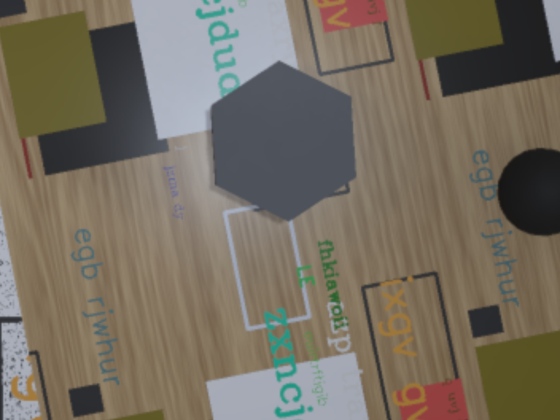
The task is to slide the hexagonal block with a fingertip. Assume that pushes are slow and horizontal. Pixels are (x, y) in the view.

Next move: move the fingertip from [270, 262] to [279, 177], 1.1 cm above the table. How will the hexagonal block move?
It slides along with almost no turn.
